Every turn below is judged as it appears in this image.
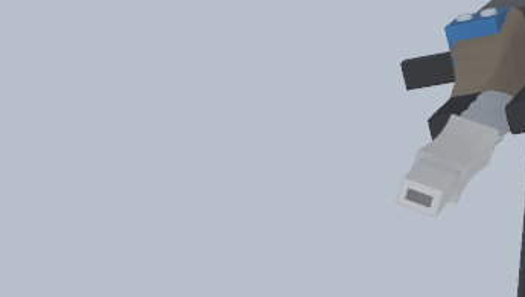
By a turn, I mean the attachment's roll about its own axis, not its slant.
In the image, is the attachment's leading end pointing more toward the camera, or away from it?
Toward
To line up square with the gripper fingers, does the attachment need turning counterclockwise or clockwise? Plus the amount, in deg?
29° counterclockwise
